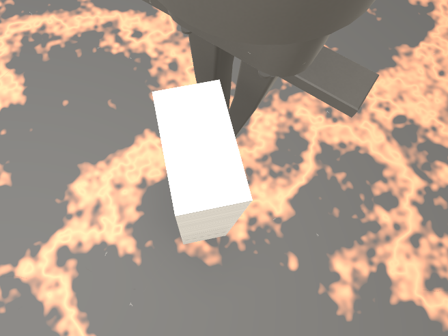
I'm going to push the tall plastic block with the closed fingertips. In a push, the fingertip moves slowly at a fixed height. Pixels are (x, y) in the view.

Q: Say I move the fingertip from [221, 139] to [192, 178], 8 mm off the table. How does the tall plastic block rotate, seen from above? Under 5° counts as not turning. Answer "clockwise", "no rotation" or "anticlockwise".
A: anticlockwise
